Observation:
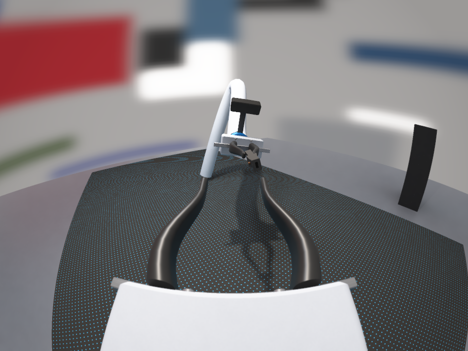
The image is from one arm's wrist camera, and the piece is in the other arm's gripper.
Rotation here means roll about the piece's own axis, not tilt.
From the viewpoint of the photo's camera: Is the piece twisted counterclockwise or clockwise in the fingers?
counterclockwise
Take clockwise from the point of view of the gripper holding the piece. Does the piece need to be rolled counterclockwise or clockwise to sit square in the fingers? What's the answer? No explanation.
counterclockwise
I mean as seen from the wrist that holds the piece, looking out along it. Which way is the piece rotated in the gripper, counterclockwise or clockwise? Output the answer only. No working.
clockwise
